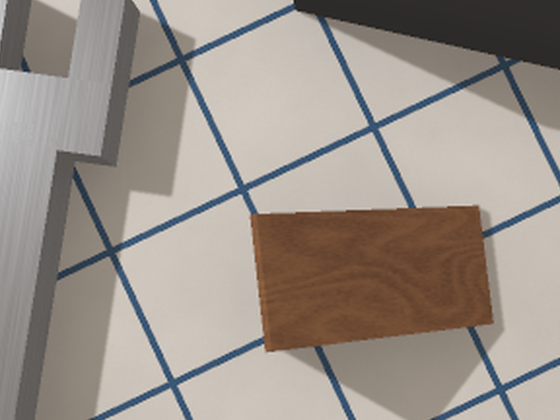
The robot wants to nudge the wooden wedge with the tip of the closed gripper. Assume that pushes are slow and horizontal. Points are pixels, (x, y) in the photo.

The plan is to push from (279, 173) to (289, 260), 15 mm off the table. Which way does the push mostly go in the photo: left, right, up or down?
down

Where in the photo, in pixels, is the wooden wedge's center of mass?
(348, 278)

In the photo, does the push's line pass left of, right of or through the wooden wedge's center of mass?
Left of it

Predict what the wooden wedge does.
It slides, and turns counterclockwise by about 25° (seen from above).
